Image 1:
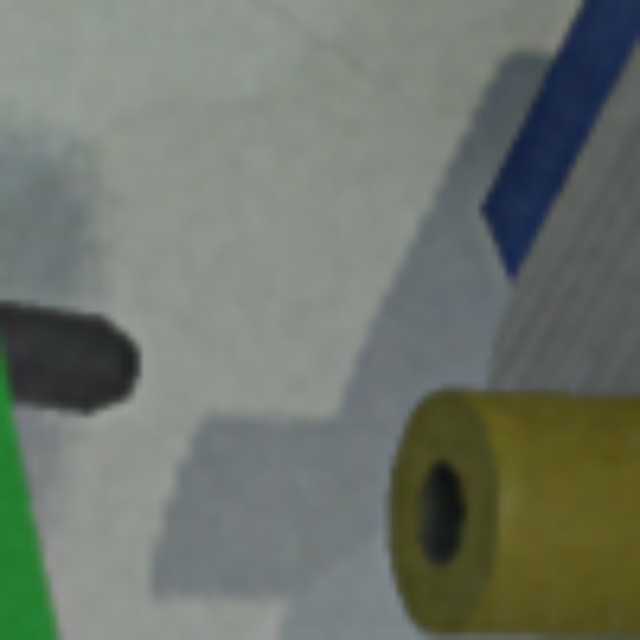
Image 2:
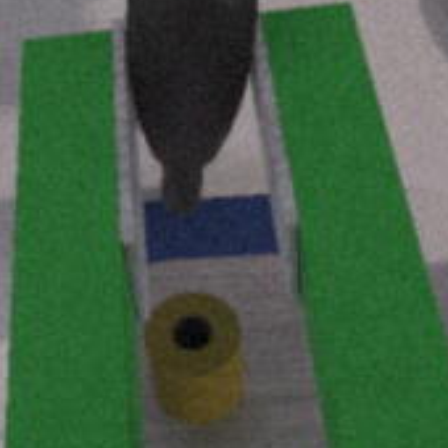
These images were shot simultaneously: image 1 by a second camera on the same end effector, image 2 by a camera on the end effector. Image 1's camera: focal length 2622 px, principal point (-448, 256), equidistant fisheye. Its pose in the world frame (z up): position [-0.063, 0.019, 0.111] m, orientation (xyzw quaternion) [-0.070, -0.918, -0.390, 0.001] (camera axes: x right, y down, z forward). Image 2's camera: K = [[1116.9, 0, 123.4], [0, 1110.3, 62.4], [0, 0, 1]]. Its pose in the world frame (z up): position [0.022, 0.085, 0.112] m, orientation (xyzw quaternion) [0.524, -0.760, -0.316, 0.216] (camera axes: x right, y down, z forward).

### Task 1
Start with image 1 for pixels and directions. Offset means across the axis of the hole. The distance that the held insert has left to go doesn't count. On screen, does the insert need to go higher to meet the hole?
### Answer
No

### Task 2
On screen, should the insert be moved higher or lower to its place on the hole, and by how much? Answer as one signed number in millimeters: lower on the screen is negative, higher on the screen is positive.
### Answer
-6.6 mm
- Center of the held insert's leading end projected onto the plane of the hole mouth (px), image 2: (188, 274)
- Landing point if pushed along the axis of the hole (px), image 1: (393, 380)
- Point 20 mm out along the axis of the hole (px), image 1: (61, 506)
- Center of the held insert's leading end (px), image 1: (127, 370)
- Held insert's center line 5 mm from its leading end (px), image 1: (35, 356)
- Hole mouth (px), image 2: (192, 332)

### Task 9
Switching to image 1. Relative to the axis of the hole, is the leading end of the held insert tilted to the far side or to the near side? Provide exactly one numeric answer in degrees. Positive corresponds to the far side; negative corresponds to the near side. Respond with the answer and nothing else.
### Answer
3
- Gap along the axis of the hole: 14.7 mm
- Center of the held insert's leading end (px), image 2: (180, 206)
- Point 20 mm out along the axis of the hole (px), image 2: (181, 240)
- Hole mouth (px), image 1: (441, 514)
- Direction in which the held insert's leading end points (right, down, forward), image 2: [0.00, 0.73, 0.68]

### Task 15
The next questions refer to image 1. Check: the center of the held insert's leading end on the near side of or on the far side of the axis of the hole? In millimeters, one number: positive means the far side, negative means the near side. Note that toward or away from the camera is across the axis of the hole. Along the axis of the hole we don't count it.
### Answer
6.0

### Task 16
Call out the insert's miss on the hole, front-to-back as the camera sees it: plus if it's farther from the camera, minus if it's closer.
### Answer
+6.0 mm
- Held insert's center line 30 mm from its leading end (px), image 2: (191, 24)
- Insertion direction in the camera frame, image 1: [0.99, 0.05, 0.13]

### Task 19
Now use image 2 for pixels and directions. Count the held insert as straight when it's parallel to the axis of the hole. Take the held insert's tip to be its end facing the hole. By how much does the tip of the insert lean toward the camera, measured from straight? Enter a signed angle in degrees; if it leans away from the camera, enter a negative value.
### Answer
2°

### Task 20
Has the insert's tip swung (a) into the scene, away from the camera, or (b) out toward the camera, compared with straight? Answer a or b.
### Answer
b
